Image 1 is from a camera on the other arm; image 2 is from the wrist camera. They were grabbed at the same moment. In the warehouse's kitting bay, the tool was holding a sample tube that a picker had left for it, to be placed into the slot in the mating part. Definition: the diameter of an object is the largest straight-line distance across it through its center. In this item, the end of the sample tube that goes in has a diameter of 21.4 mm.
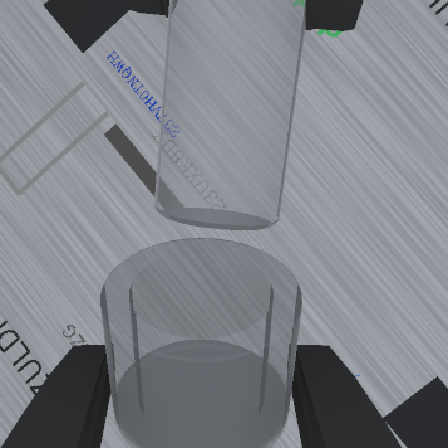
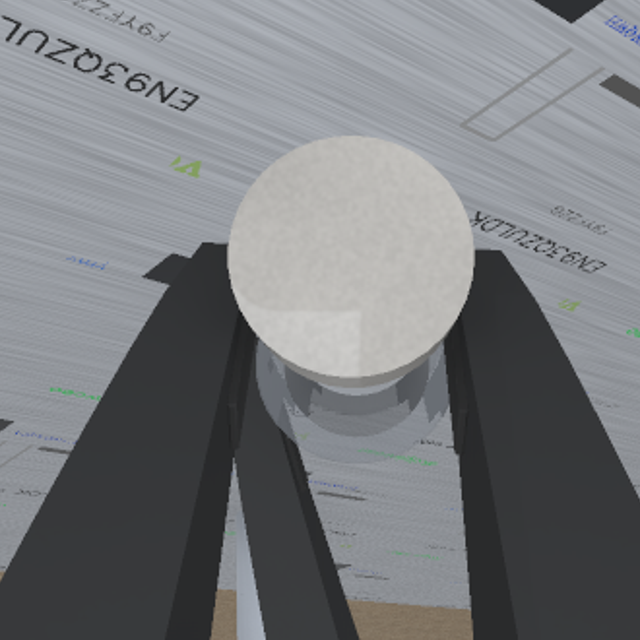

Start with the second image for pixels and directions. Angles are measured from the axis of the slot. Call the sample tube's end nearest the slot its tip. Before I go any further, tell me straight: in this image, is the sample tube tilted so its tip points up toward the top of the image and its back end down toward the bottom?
No

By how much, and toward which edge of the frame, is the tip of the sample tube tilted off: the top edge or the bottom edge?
21° toward the bottom edge

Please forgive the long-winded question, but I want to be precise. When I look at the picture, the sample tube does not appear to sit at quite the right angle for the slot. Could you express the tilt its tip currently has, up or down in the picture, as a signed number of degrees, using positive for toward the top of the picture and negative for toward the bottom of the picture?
-21°

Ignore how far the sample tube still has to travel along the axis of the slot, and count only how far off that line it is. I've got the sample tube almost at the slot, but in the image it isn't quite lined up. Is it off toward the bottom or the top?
top

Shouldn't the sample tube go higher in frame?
No
